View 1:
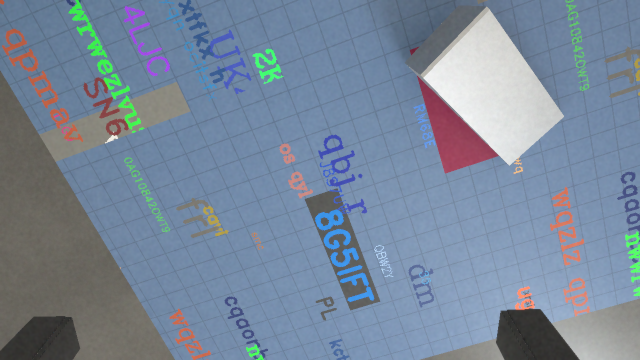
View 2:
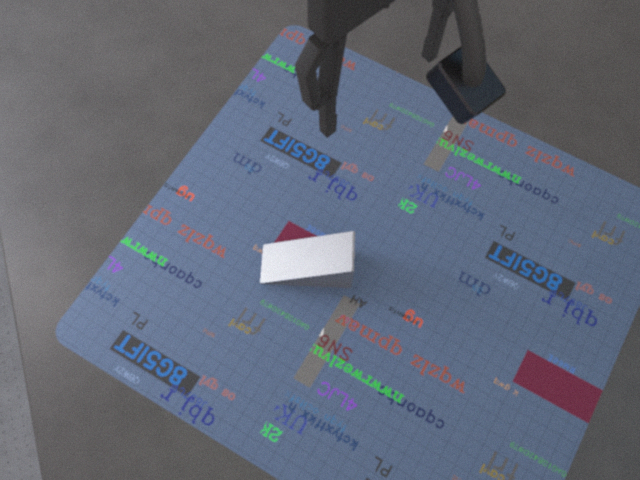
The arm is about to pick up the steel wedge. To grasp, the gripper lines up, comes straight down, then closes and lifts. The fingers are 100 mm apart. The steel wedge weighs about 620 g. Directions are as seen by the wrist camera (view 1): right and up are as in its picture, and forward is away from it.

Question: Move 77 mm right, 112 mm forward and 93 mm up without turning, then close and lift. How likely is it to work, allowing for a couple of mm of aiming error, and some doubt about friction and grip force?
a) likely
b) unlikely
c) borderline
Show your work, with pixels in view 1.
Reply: Open fingertips: (359, 61) and (567, 56)
Their height above the table: 27 mm
Way in: clear.
The fingers overlap it by 17 mm from their tips.
They meet a corner or a slope.
That's too steep for friction to hold.
Answer: b
